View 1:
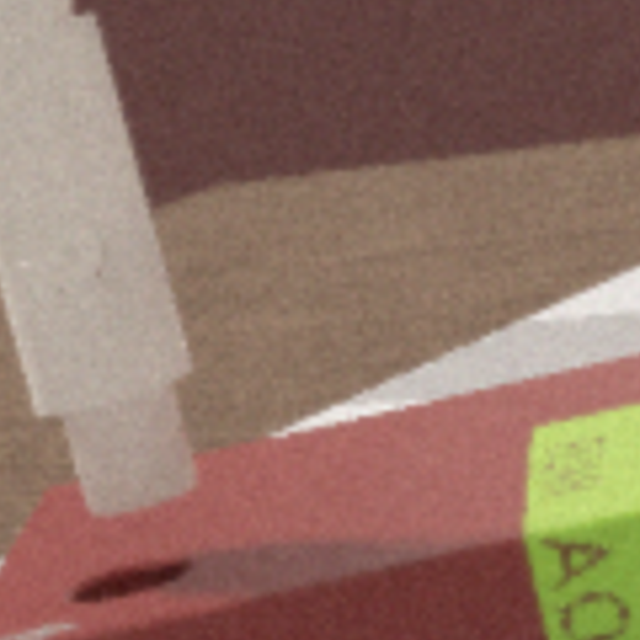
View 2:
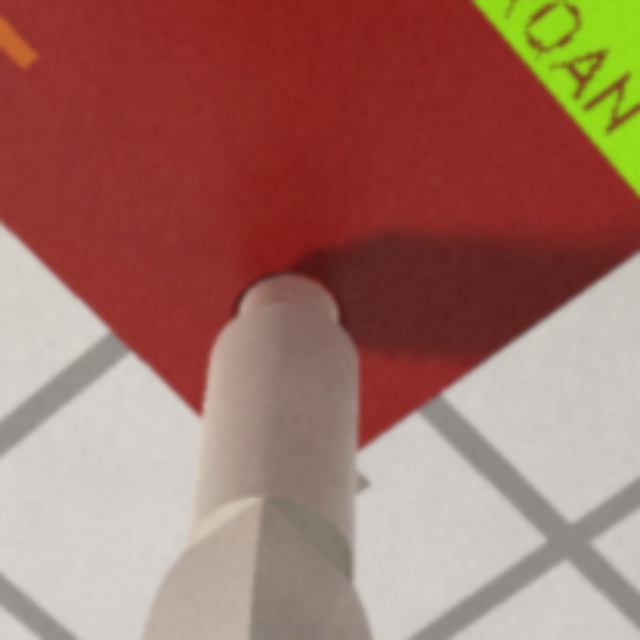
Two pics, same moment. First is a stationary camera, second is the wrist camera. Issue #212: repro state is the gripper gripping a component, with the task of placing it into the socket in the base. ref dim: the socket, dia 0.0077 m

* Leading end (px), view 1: [144, 498]
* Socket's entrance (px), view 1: [129, 580]
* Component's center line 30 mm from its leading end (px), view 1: [15, 35]
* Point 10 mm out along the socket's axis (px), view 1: [91, 425]
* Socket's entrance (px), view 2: [288, 321]
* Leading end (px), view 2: [288, 317]
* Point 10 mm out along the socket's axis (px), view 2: [289, 392]
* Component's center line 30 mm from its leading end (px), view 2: [268, 568]
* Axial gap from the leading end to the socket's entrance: 4.4 mm
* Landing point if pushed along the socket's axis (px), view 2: [288, 288]
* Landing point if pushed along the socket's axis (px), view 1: [160, 565]
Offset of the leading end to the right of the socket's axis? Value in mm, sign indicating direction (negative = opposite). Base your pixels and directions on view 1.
2.1
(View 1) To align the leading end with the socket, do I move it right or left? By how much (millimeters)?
Left, 2.1 mm
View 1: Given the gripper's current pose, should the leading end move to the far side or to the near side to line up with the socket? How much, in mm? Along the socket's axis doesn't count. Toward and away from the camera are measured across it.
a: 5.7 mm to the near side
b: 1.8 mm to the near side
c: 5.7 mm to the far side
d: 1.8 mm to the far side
b
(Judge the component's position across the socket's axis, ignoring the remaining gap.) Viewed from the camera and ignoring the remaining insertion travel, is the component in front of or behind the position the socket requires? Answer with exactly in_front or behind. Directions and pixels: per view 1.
behind
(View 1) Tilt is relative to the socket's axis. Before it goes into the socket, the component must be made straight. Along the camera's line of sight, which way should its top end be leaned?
Toward the camera
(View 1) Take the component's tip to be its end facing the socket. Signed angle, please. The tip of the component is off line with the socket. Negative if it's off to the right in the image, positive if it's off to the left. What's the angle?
-2°
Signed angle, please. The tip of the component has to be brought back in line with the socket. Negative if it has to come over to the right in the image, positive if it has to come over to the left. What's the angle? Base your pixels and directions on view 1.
2°
